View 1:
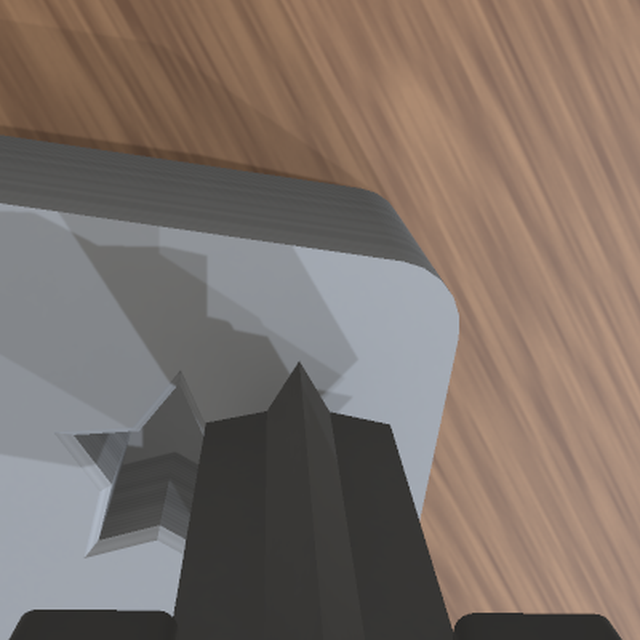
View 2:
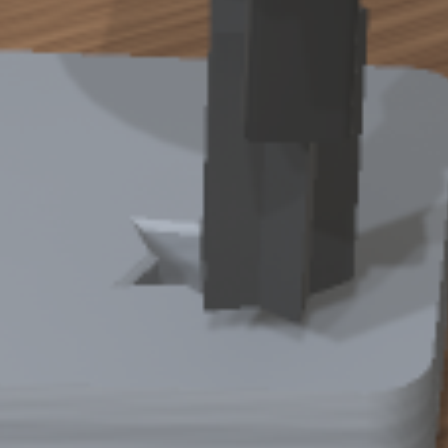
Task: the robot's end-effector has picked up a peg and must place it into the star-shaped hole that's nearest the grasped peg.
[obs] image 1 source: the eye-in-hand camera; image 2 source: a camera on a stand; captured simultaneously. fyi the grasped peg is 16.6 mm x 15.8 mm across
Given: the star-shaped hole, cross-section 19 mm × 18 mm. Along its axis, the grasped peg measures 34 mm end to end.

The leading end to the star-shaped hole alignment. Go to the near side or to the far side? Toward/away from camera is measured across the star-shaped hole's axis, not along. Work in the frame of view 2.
Far side

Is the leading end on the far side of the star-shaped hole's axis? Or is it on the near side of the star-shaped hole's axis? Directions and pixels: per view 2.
Near side

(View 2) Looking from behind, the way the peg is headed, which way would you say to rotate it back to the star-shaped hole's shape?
Clockwise.

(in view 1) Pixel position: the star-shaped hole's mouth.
(165, 481)

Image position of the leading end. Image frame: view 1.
(297, 451)

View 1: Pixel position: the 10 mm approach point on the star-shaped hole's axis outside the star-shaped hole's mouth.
(150, 550)

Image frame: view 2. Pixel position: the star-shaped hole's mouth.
(210, 254)

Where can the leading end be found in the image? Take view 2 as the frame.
(270, 282)

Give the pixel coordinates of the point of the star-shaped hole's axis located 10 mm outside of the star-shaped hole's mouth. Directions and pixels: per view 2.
(211, 177)

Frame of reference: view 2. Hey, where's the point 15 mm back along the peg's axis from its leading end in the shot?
(275, 164)

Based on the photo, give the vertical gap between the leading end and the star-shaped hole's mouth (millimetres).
4.3 mm

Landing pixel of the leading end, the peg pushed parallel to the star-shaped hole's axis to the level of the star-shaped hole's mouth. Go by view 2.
(269, 315)

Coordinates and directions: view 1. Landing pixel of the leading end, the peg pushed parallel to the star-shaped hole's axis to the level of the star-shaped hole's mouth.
(295, 427)
